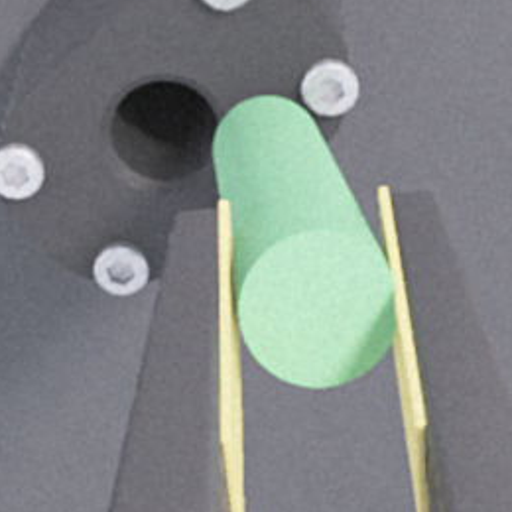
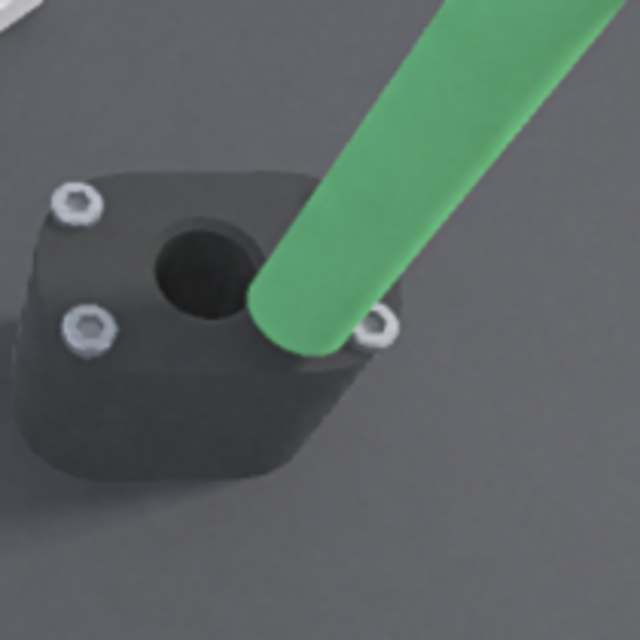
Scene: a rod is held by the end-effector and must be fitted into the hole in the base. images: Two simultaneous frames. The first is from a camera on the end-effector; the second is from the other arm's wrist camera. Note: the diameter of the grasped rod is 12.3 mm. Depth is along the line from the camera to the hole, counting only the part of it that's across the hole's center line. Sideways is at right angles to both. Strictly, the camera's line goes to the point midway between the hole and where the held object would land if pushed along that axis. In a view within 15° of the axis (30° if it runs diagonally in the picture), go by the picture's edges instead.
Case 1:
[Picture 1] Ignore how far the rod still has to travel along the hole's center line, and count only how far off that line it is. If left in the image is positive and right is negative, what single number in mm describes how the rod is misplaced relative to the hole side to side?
-11.9 mm
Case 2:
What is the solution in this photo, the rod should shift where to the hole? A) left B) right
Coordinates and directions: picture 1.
A
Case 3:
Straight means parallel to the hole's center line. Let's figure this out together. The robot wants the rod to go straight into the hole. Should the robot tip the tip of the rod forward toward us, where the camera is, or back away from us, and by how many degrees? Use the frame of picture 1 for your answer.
Forward toward us, 14 degrees.
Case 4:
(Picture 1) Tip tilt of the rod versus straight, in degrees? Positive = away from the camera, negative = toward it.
+14°
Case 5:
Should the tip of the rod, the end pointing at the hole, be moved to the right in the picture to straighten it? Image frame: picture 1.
Yes
